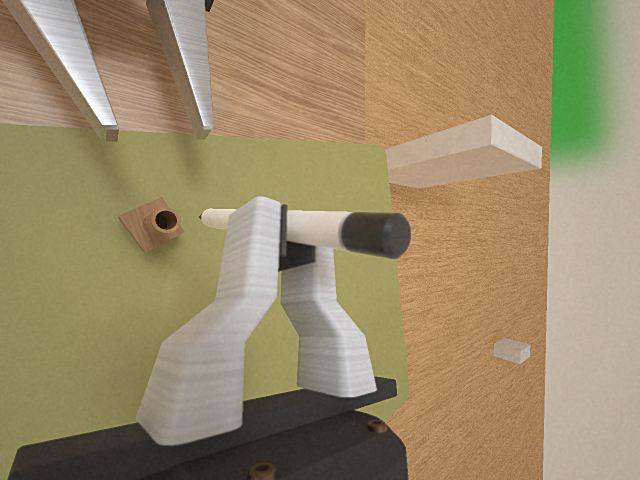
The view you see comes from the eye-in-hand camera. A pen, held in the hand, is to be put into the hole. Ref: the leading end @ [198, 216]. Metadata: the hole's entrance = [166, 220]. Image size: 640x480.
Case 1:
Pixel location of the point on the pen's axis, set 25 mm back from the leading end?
[213, 218]
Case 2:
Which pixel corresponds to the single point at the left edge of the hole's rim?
[155, 219]
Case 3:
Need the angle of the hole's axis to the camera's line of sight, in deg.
8.2
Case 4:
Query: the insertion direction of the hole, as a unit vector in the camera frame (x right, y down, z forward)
[-0.60, -0.02, 0.80]
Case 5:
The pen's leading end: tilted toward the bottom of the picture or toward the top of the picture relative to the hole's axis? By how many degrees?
5.0° up
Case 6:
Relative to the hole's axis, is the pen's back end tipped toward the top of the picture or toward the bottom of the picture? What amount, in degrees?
5.0° down
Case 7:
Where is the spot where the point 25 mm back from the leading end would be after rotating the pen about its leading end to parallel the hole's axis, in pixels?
[210, 213]
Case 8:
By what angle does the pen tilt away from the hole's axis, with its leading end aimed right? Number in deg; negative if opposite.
-3.2
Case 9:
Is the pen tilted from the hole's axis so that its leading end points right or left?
Left
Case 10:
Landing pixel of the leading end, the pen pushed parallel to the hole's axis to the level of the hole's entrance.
[197, 217]
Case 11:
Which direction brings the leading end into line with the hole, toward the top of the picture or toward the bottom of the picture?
Down
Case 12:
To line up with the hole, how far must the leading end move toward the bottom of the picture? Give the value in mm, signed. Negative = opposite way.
2.4
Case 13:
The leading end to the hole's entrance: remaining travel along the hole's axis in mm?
Hard to tell when looking along the axis: roughly 0 to 6 mm. A side view would help.
